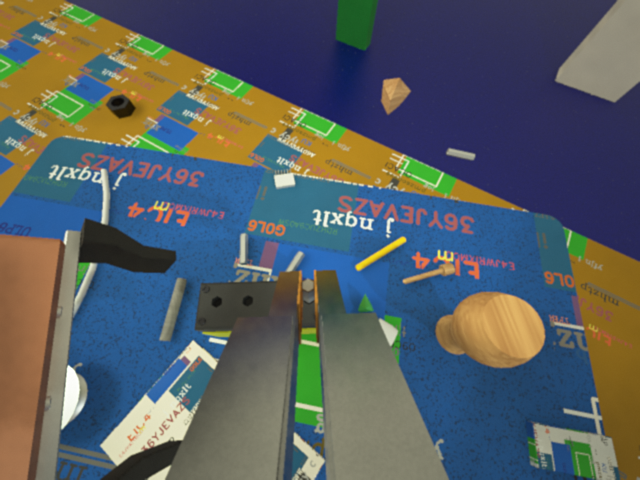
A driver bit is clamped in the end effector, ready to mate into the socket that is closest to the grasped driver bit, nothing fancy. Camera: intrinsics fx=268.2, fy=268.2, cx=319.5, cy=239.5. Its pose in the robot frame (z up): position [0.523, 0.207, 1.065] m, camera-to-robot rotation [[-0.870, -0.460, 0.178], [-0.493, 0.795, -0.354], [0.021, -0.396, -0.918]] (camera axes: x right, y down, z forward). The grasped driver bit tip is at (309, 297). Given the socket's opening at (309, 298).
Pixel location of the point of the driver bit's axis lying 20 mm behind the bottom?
(308, 290)
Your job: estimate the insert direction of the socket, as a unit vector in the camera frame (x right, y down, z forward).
[-0.02, 0.40, 0.92]
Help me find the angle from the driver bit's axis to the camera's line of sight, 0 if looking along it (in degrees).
11
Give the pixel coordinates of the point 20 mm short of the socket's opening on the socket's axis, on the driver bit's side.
(308, 293)
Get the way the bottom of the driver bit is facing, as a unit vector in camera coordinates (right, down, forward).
[-0.02, 0.40, 0.92]
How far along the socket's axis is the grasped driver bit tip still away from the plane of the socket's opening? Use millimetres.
Unclear from nearly end-on: probably 3 to 25 mm. A side view would help.
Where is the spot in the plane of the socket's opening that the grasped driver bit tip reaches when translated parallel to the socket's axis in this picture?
(309, 302)
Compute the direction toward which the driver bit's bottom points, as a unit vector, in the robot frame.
[0.00, 0.00, -1.00]
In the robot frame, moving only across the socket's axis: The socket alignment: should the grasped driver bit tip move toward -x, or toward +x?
+x
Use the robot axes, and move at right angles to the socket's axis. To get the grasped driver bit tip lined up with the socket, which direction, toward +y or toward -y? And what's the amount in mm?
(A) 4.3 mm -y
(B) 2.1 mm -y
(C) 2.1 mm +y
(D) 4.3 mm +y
B
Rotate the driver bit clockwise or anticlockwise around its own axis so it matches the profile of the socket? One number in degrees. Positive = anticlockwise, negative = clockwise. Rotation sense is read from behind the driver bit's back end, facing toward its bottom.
0
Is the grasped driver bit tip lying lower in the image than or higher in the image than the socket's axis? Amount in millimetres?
2.6 mm lower
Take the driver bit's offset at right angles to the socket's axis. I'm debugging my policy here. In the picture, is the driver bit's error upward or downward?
Downward
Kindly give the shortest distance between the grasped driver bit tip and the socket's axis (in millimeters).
2.6
